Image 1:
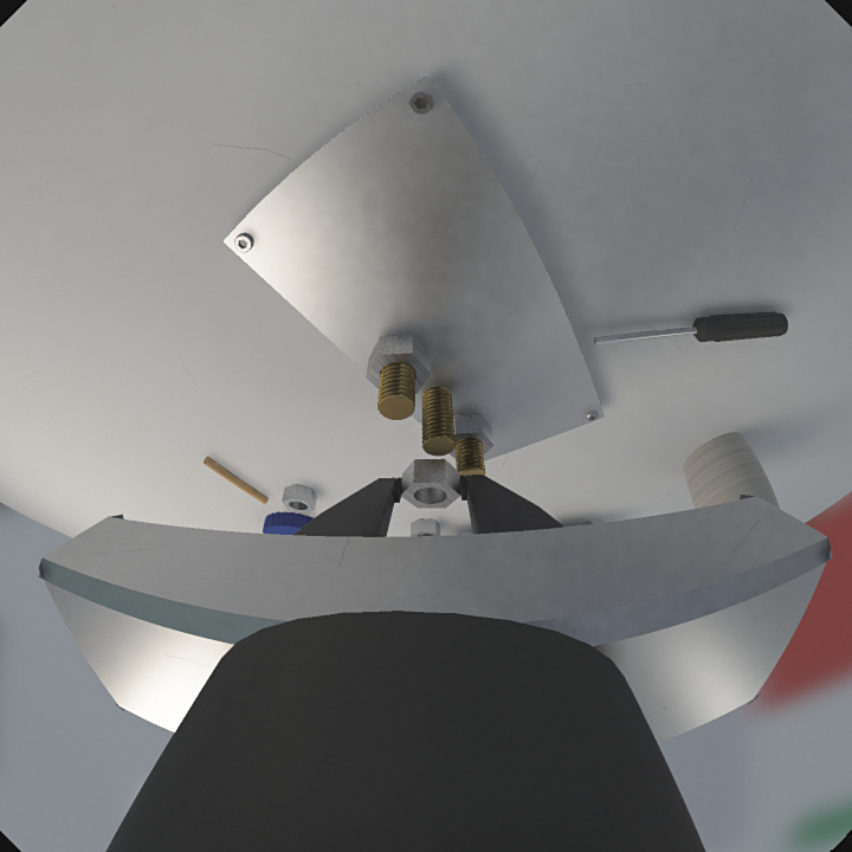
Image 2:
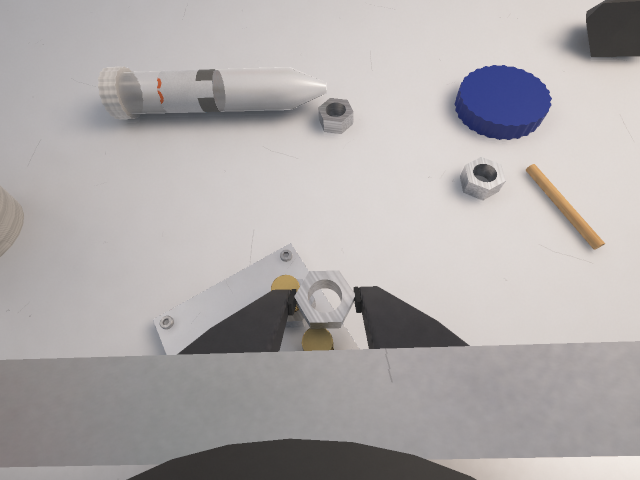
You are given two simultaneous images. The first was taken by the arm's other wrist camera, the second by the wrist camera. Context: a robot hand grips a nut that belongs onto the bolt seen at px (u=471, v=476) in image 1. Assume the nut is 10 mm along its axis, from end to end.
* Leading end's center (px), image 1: x=431, y=472
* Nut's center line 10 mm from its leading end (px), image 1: x=430, y=495
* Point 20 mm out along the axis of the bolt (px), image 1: x=475, y=522
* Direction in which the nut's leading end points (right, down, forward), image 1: [0.03, -0.77, 0.64]
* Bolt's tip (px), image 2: x=284, y=287
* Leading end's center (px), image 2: x=324, y=303
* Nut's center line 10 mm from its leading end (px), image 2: x=324, y=295
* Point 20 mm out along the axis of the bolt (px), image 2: x=277, y=267
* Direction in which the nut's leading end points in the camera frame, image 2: [0.01, 0.44, 0.90]
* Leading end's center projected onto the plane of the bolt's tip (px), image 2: x=325, y=305
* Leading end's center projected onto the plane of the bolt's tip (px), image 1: x=431, y=468
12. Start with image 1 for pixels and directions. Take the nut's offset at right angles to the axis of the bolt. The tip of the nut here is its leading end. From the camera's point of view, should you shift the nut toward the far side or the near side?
The far side
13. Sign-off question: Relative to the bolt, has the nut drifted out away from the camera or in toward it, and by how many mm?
In toward the camera, 8.5 mm
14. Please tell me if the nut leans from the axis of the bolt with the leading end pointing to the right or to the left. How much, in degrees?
Right, 2.2°
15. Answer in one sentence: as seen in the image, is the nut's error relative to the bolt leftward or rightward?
Its error is leftward.
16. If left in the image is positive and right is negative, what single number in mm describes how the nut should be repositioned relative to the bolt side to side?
-15.7 mm
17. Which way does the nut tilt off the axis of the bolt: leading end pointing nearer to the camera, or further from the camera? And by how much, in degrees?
Further, 1.9°
